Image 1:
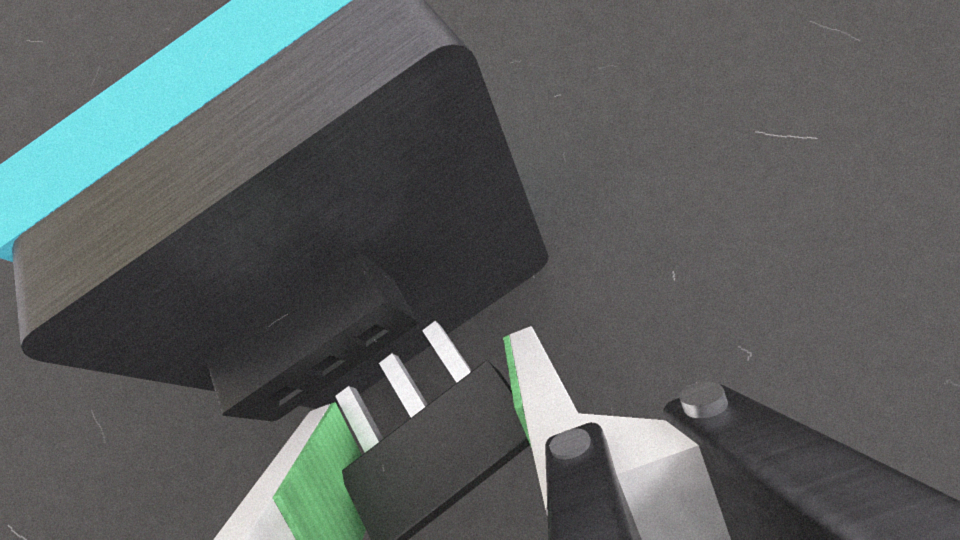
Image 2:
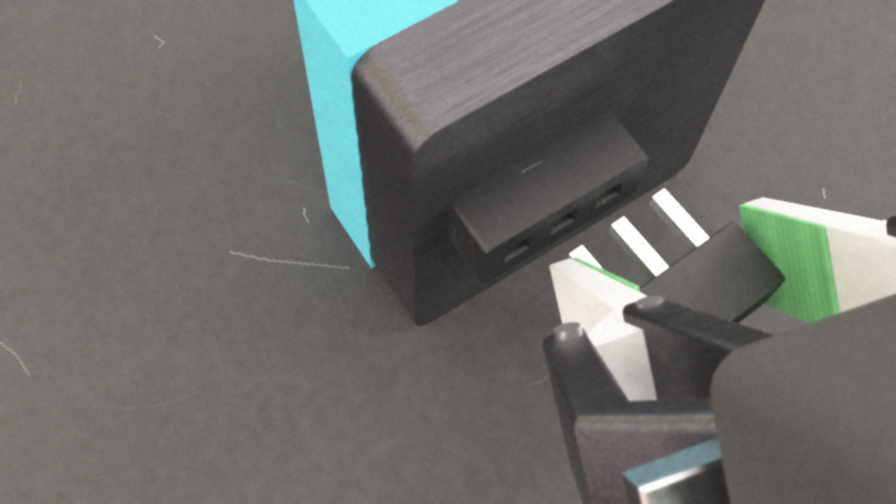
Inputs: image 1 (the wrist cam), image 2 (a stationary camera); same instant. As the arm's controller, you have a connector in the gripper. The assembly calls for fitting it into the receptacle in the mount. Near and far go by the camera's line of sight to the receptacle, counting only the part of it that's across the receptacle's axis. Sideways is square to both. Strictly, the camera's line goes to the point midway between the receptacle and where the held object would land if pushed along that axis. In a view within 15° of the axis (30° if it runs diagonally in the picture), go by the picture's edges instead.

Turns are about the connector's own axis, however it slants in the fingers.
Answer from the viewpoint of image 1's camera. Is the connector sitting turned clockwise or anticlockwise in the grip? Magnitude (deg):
anticlockwise, 0.7 degrees
